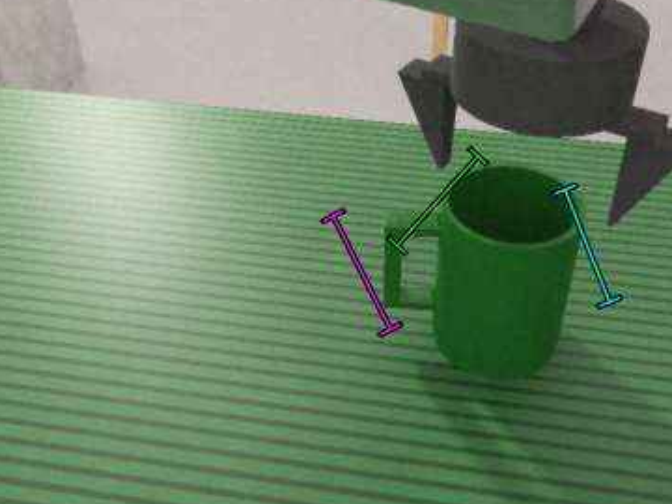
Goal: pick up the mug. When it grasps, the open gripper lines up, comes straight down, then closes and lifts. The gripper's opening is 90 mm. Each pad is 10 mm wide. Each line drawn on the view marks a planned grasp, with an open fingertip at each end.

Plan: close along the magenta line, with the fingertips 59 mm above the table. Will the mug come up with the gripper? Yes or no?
No
